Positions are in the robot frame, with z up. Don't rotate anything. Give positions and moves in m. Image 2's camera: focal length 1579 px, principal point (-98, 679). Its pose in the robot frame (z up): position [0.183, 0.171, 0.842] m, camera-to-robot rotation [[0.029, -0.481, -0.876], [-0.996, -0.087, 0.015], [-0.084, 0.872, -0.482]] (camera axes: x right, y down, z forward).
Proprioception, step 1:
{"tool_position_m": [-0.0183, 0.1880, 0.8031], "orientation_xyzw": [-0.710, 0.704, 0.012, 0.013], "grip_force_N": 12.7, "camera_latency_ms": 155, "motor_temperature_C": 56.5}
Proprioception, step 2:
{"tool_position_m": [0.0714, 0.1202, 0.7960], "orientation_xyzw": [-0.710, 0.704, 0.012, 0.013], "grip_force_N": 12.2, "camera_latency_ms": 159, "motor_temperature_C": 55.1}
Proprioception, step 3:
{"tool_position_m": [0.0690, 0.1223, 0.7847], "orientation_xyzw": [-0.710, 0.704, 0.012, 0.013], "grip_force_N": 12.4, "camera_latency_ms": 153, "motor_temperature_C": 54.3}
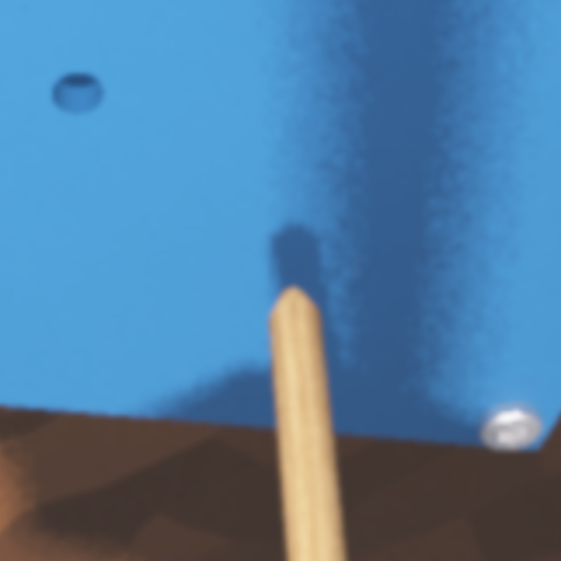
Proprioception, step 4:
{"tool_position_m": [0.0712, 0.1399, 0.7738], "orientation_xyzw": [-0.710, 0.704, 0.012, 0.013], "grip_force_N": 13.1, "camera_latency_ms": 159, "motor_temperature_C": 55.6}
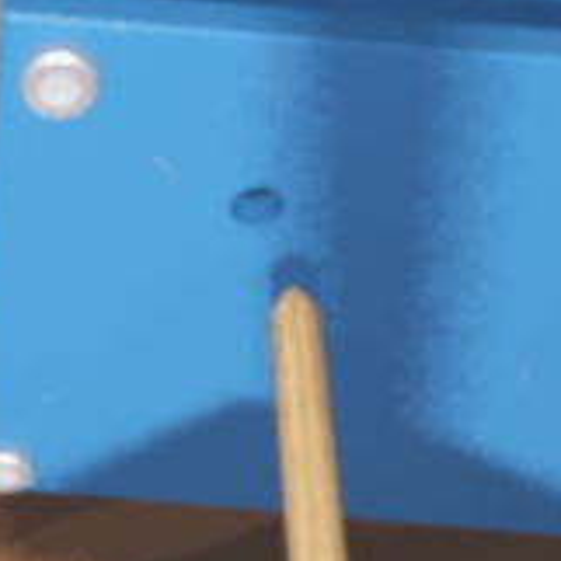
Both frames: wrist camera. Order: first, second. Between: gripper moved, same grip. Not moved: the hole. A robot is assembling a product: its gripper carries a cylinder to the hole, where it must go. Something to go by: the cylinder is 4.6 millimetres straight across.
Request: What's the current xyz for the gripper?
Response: [0.0712, 0.1399, 0.7738]
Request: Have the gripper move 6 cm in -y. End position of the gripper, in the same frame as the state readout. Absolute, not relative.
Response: [0.0712, 0.0799, 0.7738]
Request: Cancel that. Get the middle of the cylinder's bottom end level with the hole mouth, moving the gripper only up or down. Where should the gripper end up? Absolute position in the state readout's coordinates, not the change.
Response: [0.0712, 0.1399, 0.7632]
